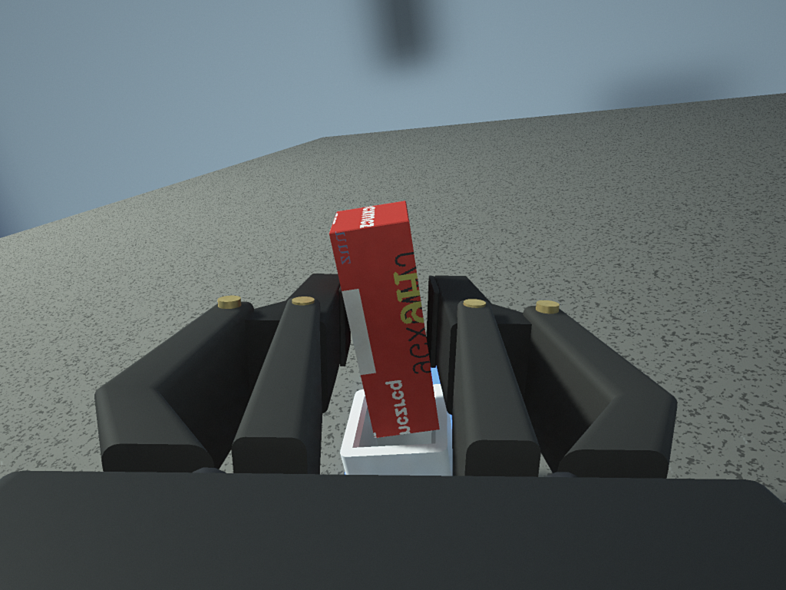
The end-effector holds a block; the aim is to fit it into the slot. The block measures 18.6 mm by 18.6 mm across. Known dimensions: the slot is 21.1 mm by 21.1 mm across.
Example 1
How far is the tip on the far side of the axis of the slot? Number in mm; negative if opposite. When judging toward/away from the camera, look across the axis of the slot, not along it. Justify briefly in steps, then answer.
Tip at [405, 413], slot at [396, 417]
Gap along the axis ≈ 2.1 mm
Pushed straight in, it lands at [406, 418]
Its miss has a component of 3.1 px nearer to the camera
Scale that way ≈ 2.17 px/mm
Offset = 3.1 / 2.17 = 1.4 mm
Final answer: -1.4

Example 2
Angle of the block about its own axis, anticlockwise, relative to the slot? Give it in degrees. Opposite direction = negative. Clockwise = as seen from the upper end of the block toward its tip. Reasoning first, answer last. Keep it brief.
Across its tip, its midline runs from [375, 417] to [436, 408]
Matched to the slot, that would run from [375, 415] to [436, 411]
So it's rolled about 6° anticlockwise
Final answer: 6

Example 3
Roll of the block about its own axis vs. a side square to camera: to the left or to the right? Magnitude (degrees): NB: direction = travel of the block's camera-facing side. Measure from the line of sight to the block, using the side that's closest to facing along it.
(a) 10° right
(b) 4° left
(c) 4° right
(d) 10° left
b

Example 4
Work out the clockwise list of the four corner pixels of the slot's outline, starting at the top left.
[367, 397], [431, 393], [430, 440], [357, 444]

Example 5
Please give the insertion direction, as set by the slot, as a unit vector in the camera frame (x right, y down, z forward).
[0.15, 0.89, 0.42]

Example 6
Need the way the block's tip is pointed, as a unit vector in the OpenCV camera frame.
[0.15, 0.89, 0.42]

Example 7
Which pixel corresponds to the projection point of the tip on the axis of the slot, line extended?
[395, 411]

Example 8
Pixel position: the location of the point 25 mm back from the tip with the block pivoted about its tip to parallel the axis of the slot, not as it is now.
[392, 341]
